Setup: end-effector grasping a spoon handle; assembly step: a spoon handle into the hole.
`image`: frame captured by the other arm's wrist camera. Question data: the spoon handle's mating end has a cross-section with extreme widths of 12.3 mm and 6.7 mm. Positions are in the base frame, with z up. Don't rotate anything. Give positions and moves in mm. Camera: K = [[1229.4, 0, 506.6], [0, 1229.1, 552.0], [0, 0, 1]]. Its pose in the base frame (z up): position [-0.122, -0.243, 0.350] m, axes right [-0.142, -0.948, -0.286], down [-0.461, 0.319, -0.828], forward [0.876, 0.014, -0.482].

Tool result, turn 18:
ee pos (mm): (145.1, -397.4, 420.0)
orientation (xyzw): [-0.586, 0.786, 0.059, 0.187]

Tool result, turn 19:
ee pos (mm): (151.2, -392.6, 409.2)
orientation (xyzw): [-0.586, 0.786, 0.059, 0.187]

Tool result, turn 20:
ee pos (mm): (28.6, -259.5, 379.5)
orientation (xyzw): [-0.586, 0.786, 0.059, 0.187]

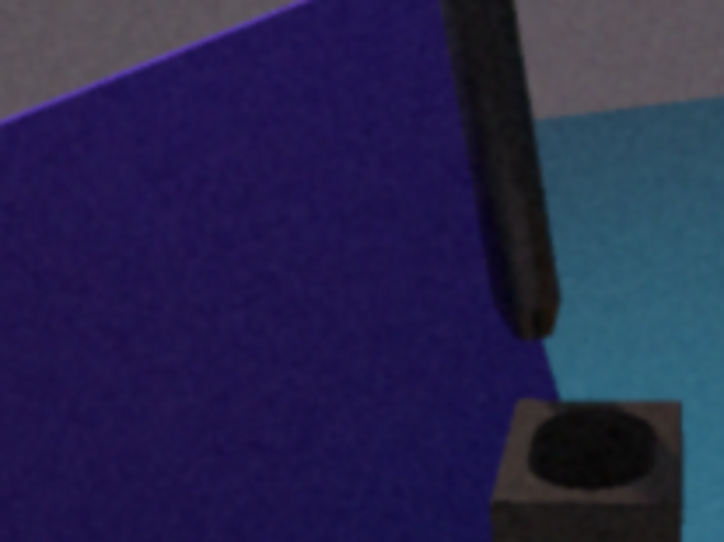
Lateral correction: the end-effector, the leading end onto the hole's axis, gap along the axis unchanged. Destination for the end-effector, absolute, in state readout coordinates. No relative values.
(4.9, -261.5, 377.6)
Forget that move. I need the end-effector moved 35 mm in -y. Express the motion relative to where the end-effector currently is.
(0.0, -35.0, 0.0)
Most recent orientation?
[-0.586, 0.786, 0.059, 0.187]
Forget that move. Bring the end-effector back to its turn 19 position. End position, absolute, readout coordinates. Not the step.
(151.2, -392.6, 409.2)
